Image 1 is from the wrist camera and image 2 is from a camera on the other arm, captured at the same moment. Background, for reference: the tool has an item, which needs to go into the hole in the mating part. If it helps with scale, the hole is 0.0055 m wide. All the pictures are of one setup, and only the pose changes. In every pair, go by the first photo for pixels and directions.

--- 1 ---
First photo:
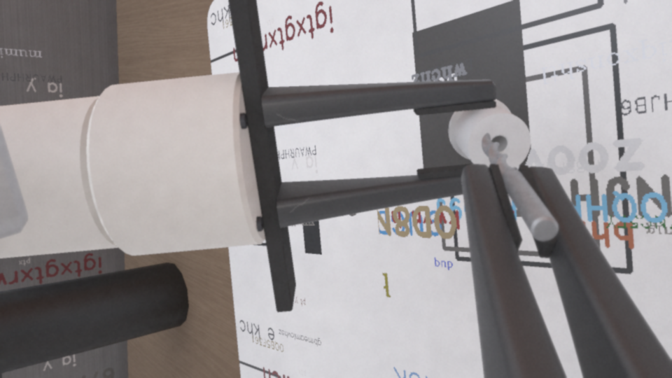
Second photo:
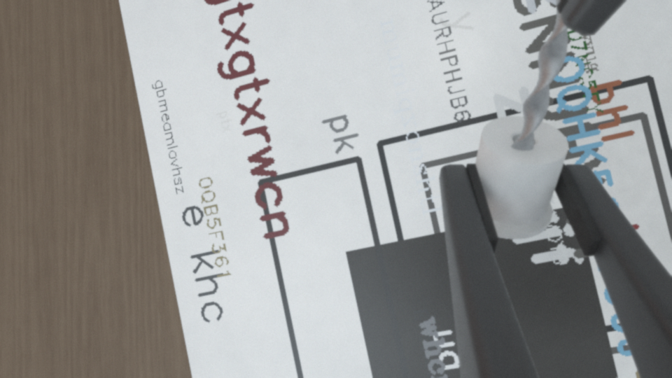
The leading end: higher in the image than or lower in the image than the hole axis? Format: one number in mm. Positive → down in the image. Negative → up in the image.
-1.3
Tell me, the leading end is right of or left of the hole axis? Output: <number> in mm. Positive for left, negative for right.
4.3
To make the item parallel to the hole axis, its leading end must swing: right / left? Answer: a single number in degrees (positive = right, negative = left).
-7
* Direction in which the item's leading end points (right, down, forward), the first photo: [0.10, -0.32, 0.94]

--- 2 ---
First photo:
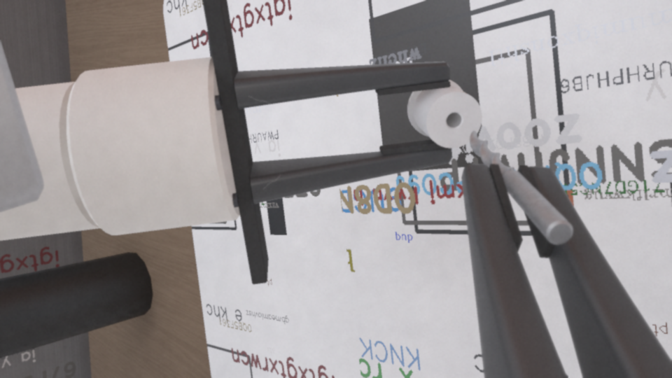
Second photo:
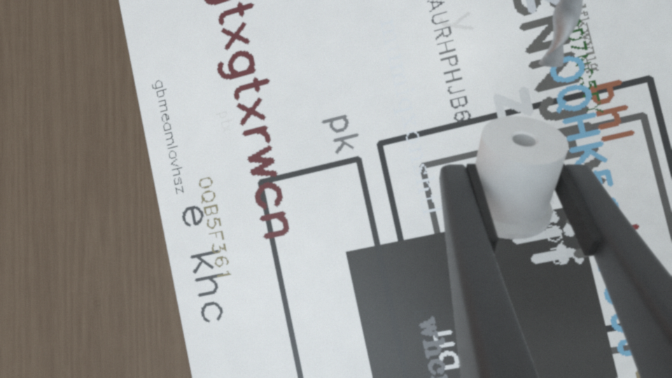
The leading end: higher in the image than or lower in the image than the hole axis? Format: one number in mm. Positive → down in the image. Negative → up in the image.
1.2
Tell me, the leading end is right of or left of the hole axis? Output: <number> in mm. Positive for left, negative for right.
0.0
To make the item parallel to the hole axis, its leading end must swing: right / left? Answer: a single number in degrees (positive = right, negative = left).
-6
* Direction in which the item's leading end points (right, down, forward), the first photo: [0.00, -0.34, 0.94]

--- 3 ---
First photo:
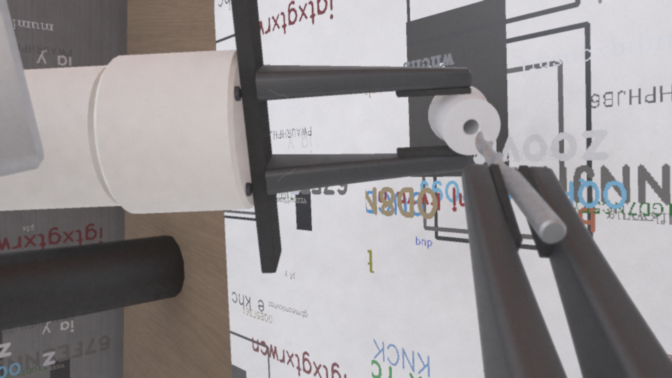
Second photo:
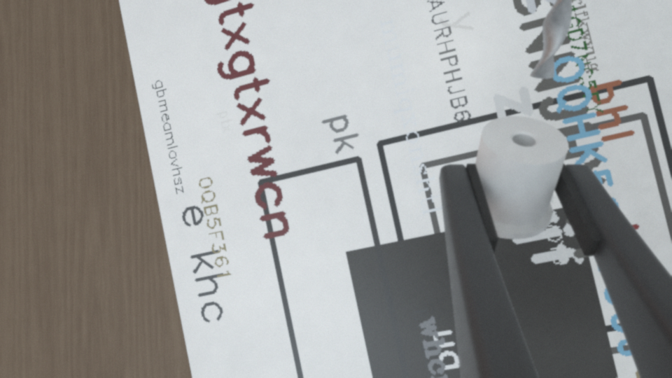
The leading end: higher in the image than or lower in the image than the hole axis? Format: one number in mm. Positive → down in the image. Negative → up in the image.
-0.5
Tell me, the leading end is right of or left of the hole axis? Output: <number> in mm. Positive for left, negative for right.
1.6
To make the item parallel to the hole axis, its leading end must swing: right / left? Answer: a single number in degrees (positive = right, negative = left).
-3
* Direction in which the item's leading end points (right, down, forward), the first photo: [0.05, -0.34, 0.94]

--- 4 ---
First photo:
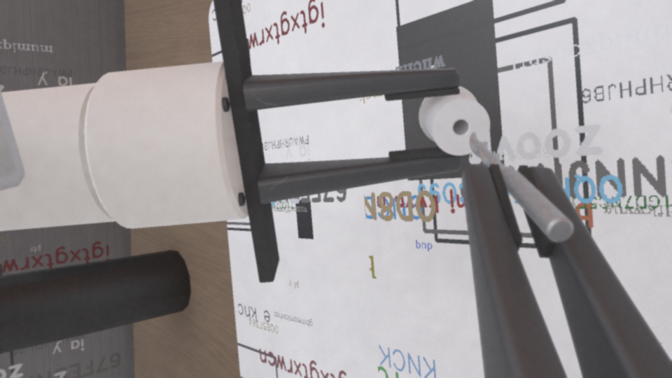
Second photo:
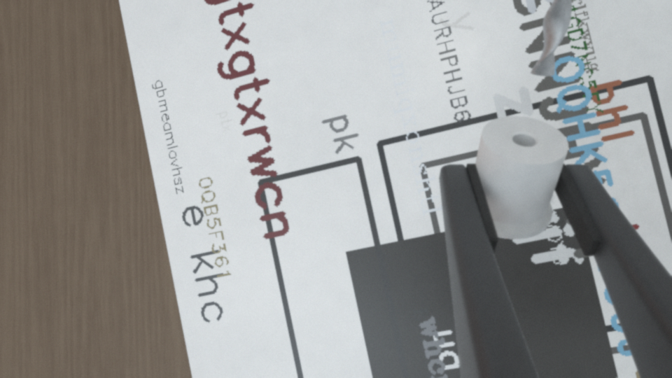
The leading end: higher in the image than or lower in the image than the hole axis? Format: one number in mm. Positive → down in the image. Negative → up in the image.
0.0
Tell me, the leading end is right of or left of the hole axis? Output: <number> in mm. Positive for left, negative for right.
-0.1
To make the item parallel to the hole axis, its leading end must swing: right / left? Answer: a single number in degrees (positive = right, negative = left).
0
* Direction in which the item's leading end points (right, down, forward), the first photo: [0.00, -0.33, 0.94]

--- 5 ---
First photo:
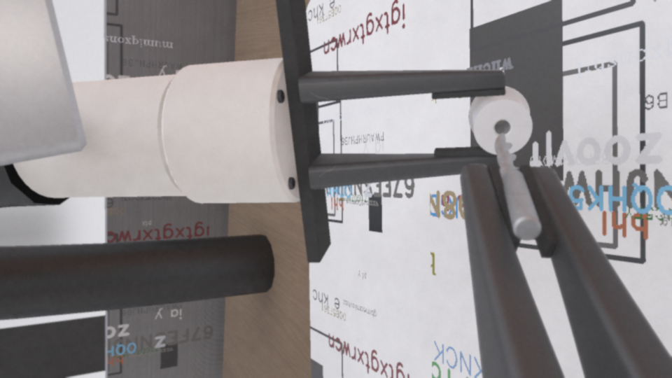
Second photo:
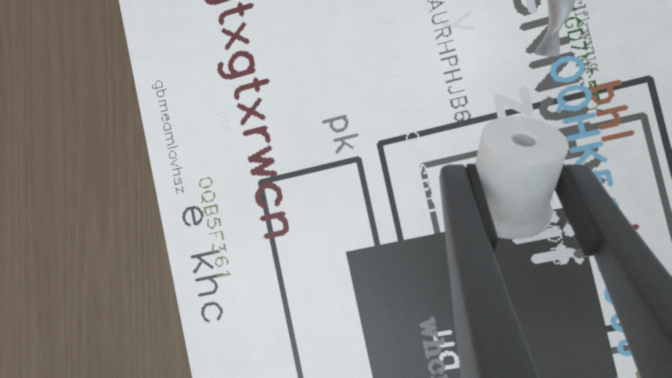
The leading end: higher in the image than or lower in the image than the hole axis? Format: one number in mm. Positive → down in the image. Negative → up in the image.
-0.7
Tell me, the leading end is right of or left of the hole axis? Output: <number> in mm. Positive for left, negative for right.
1.9
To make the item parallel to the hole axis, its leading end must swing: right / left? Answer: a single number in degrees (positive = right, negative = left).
0
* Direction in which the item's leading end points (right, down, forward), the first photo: [0.21, -0.32, 0.92]
